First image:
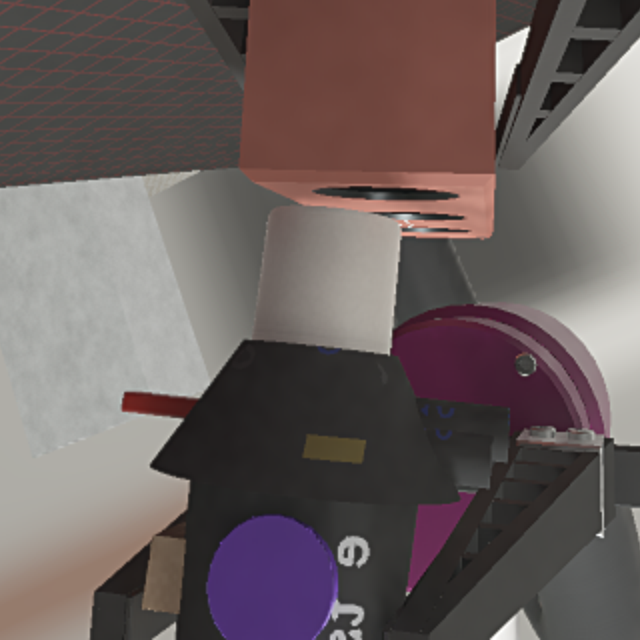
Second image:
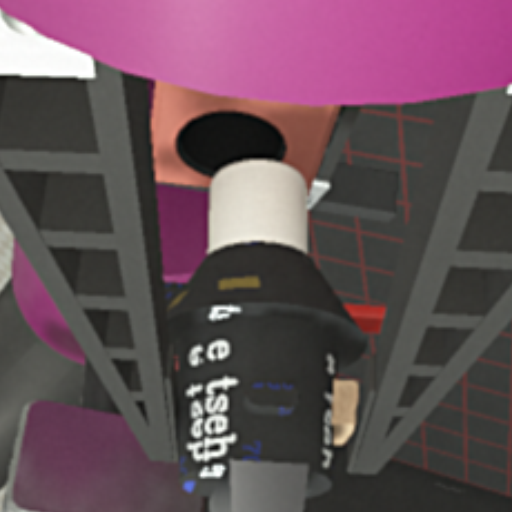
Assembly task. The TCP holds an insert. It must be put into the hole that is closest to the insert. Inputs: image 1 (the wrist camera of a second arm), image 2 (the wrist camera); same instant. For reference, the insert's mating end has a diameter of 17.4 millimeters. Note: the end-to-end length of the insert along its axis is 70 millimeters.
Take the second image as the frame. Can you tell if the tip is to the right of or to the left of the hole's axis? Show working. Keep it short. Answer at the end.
Tip at (258, 184), hole at (230, 147)
Gap along the axis ≈ 3.7 mm
Pushed straight in, it lands at (259, 167)
Its miss has a component of 30.1 px right
Scale that way ≈ 5.54 px/mm
Offset = 30.1 / 5.54 = 5.4 mm
=> Right
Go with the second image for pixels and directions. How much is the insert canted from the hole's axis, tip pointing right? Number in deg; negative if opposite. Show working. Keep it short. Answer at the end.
Tip at (258, 184)
50 mm back along its center line: (255, 450)
If it were straight, that would be at (243, 439)
The difference has a component of 13.7 px right
At about 6.16 px/mm, that's 13.7 / 6.16 = 2.2 mm
Its rear end leans asin(2.2 / 50) = 3° that way, so its tip points left
=> -3
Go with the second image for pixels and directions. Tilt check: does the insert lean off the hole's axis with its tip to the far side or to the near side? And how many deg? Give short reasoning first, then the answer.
Tip at (258, 184)
50 mm back along its center line: (255, 450)
If it were straight, that would be at (243, 439)
The difference has a component of 12.4 px to the far side
At about 2.36 px/mm, that's 12.4 / 2.36 = 5.3 mm
Its rear end leans asin(5.3 / 50) = 6° that way, so its tip points to the near side
=> Near side, 6°
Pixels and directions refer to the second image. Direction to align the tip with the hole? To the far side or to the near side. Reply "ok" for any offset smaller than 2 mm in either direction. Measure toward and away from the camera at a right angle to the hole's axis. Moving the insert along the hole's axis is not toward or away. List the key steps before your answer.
The second image: tip at (258, 184), hole at (230, 147)
The first image: tip at (335, 218), hole at (386, 194)
Let g be the gap along the axis, d the offset away from the second image's camera, and s the offset to the right in the second image
s ≈ 5.4 mm
In the second image it looks 6.2 mm out along the axis: 0.79 g + 0.62 d - 0.01 s = 6.2
In the first image it looks 3.3 mm out along the axis: 1.0 g - 0.09 d + 0.02 s = 3.3
Solving: g = 3.7 mm, d = 5.4 mm
=> Near side
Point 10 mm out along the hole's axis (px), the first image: (383, 269)
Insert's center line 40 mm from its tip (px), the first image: (296, 556)
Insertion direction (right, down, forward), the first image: [0.04, -0.97, 0.22]
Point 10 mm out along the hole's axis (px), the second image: (227, 193)
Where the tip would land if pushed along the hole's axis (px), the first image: (336, 189)
